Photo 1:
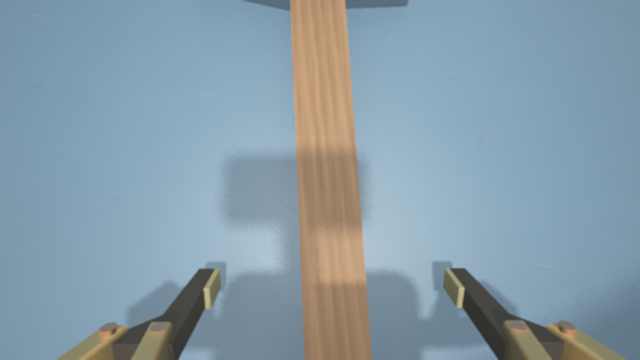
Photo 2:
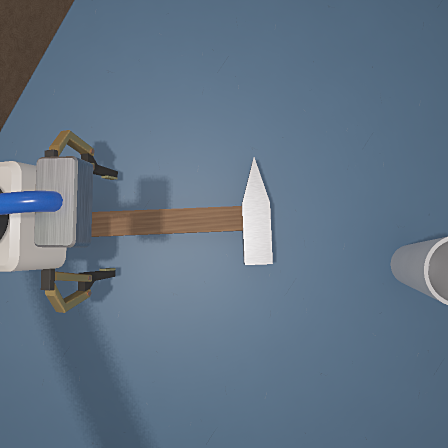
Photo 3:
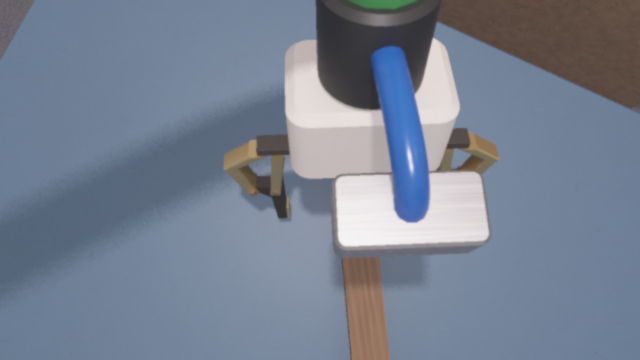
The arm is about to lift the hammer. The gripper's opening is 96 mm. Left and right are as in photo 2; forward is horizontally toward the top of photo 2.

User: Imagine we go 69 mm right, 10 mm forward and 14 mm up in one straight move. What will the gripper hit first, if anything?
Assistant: Nothing
